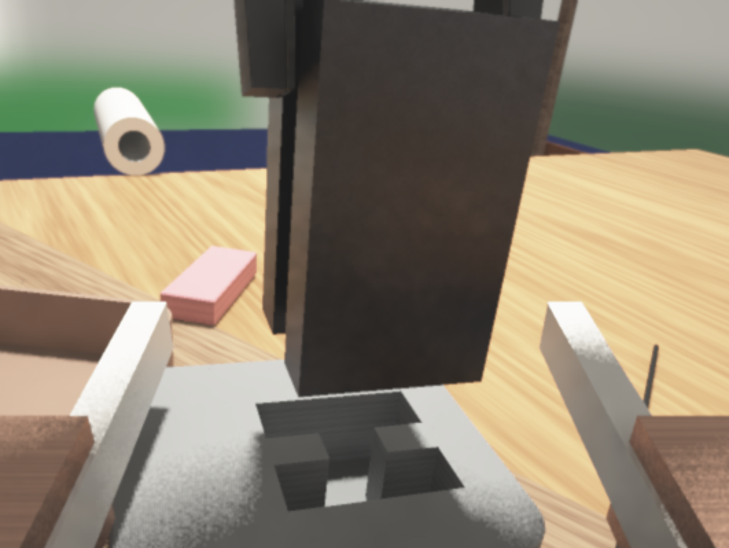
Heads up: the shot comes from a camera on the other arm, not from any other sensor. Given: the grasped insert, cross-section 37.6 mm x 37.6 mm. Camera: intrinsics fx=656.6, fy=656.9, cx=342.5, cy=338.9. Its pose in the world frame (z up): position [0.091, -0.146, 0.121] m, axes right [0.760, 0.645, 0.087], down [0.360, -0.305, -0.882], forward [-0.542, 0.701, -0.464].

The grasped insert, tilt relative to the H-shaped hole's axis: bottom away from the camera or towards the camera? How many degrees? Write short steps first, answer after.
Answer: If it were straight, the grasped insert would be seen about 62° from end-on
It's seen about 62° from end-on
Its upper end leans 62 - 62 = 0°
=> 0°

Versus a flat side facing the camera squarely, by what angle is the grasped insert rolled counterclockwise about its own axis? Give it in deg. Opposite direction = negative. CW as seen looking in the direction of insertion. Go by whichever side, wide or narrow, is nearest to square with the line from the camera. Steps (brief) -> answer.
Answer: Across its bottom, its midline runs from x=278, y=348 to x=443, y=338
Square to the camera, that would run from x=277, y=333 to x=450, y=353
So it's rolled about 21° counterclockwise
=> +21

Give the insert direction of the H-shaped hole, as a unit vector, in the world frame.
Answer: [0.00, 0.00, -1.00]

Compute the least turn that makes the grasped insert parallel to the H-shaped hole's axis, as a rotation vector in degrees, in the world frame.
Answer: [0, 0, 0]

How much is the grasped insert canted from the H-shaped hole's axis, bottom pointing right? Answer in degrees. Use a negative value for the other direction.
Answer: 0

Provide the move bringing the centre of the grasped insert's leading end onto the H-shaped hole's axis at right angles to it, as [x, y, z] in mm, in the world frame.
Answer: [-0.4, 0.7, 0.0]

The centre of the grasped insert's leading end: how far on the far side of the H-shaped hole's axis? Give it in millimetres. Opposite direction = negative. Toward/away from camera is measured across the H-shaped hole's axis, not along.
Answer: -0.8
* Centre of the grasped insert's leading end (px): x=363, y=343
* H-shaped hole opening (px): x=352, y=442
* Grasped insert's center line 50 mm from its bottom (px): x=392, y=99
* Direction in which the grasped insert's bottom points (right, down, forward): [-0.09, 0.88, 0.47]
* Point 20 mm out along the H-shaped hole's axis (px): x=361, y=369
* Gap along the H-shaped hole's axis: 27.1 mm
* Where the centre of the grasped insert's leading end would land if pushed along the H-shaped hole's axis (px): x=352, y=444
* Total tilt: 0°
